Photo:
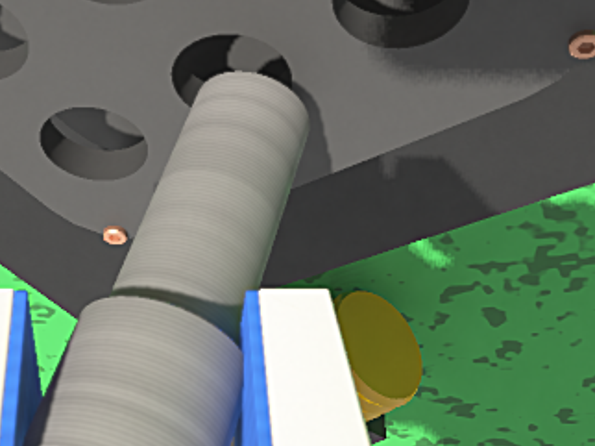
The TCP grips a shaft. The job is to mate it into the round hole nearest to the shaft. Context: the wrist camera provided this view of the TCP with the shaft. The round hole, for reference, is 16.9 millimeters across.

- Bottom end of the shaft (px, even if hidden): [254, 107]
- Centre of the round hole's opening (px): [231, 79]
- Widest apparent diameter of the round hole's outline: 121 px
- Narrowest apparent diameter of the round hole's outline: 86 px
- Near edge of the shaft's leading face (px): [258, 74]
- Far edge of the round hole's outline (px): [228, 120]
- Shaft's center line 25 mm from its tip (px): [203, 243]
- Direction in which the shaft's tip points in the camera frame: [0.32, -0.70, 0.63]
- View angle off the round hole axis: 44°
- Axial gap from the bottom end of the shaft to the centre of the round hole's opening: 1 mm
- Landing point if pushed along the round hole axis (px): [255, 100]

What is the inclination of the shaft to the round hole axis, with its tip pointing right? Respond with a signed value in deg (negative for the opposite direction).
12

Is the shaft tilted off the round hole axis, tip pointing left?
No

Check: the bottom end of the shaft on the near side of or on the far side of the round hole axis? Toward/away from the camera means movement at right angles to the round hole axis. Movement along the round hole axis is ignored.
Far side

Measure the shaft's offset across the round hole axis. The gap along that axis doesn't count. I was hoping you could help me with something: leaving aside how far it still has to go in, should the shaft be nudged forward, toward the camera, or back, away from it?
forward
